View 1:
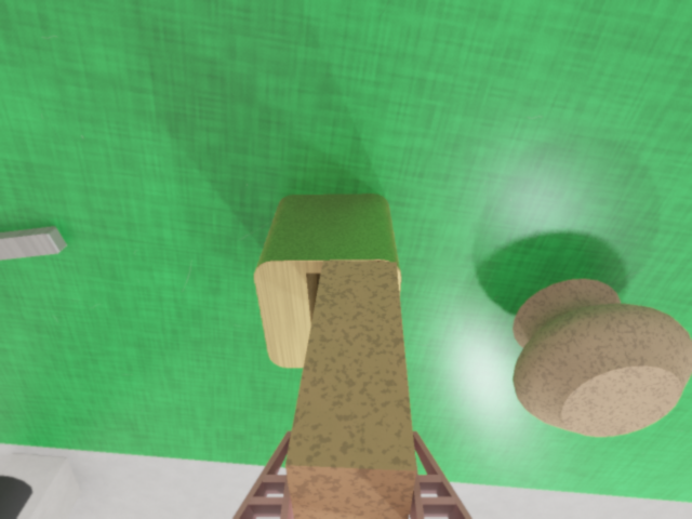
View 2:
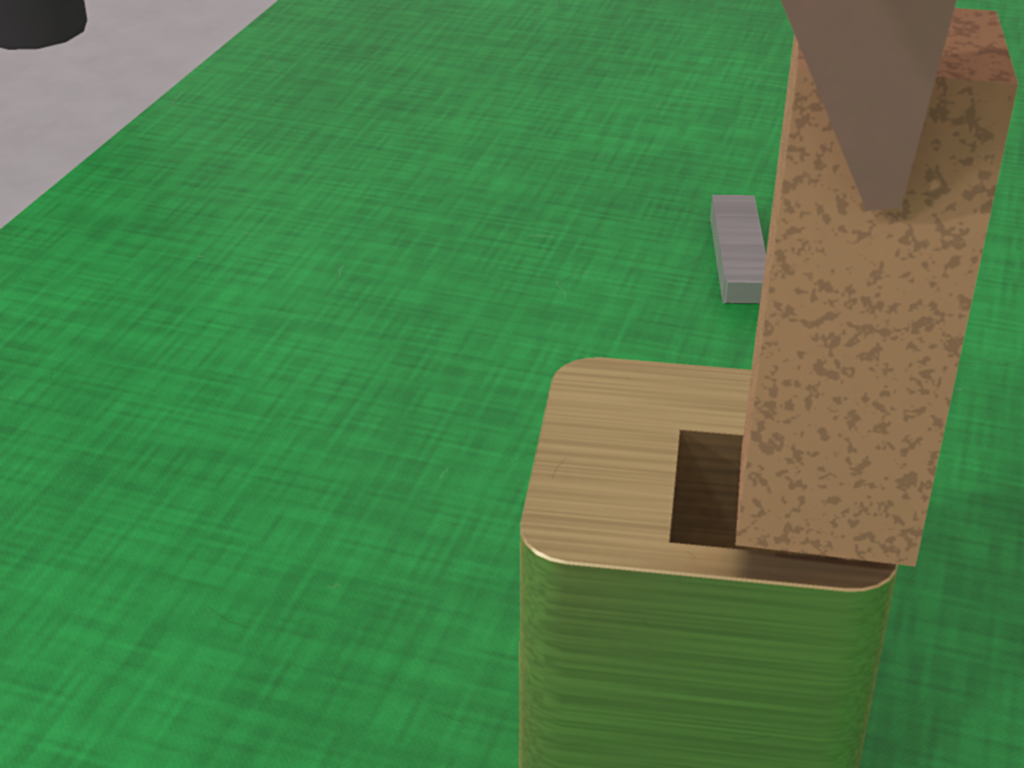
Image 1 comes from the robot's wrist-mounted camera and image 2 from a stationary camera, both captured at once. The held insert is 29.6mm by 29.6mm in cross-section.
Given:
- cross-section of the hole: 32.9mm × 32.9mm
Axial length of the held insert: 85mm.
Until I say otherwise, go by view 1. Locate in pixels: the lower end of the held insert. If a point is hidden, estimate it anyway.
(359, 290)
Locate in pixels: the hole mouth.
(345, 302)
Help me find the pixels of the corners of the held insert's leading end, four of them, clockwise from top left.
(323, 260), (396, 262), (392, 317), (325, 315)
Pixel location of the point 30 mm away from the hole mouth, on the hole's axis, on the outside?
(344, 353)
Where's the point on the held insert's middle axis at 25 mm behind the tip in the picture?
(357, 331)
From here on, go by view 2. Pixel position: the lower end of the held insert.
(824, 502)
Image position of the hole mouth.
(766, 491)
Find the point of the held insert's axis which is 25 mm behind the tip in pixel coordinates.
(844, 382)
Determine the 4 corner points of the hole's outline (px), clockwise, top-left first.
(679, 429), (855, 445), (862, 561), (668, 542)
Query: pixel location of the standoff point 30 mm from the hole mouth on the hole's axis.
(783, 353)
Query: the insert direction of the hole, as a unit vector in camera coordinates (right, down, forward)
[0.00, 0.82, 0.58]
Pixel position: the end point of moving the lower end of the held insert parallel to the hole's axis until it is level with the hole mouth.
(821, 518)
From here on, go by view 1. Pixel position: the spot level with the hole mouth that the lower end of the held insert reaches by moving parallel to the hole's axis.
(359, 285)
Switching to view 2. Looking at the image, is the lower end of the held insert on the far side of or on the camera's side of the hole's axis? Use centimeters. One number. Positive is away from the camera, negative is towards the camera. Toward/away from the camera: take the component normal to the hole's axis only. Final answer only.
-0.5
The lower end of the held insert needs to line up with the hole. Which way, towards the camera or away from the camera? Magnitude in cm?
0.5 cm away
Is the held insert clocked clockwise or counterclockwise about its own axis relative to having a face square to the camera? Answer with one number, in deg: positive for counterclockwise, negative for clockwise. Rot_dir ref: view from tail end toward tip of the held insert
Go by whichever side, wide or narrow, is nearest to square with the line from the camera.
5.9
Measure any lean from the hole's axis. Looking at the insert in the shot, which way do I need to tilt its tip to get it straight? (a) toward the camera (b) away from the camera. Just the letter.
b
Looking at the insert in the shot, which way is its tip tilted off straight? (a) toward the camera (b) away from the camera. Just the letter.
a
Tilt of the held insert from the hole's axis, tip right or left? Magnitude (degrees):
0.7° left
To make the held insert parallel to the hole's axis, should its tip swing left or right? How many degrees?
0.7° right
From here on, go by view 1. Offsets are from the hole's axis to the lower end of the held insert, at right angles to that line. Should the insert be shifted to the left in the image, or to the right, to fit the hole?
It should be shifted to the left.
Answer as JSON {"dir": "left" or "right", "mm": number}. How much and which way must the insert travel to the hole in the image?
{"dir": "left", "mm": 6}
